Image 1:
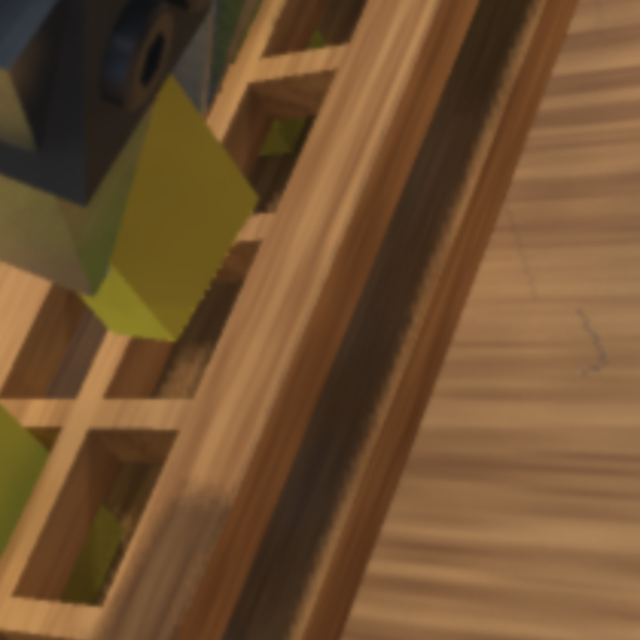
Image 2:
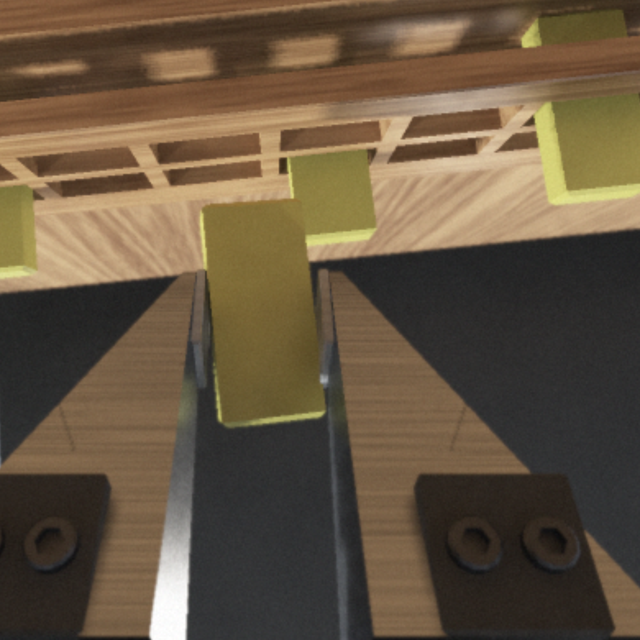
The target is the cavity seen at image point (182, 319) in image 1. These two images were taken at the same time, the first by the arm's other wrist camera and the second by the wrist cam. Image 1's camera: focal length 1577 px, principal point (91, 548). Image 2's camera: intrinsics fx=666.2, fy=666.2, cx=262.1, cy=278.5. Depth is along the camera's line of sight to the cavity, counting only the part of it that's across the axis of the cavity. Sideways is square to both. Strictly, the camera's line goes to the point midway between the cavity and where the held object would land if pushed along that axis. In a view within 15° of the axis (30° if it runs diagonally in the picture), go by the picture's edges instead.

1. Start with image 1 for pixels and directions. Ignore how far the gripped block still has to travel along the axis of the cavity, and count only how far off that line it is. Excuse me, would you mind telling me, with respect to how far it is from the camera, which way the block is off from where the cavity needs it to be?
Too near the camera
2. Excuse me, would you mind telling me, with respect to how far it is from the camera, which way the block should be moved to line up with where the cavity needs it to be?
Farther from the camera
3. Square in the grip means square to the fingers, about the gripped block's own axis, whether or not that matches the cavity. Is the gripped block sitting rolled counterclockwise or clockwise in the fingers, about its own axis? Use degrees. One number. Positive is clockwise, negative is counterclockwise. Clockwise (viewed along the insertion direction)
7.4
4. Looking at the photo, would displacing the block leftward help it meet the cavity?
Yes
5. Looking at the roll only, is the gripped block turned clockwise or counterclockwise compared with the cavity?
Clockwise
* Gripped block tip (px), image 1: (190, 272)
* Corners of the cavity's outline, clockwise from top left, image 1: (172, 246), (263, 239), (193, 399), (101, 399)
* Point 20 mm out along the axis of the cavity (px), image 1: (85, 200)
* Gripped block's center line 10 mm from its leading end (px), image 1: (136, 204)
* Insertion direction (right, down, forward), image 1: [0.54, 0.52, 0.67]
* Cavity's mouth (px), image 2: (207, 149)
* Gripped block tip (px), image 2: (249, 205)
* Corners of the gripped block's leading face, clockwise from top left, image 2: (206, 204), (295, 198), (288, 207), (204, 213)
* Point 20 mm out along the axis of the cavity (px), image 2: (217, 247)
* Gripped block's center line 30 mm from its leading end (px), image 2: (267, 377)
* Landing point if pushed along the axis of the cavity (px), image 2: (239, 118)
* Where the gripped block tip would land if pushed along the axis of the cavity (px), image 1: (267, 370)
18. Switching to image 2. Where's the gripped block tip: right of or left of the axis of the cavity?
Right
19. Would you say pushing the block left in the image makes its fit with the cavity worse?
No
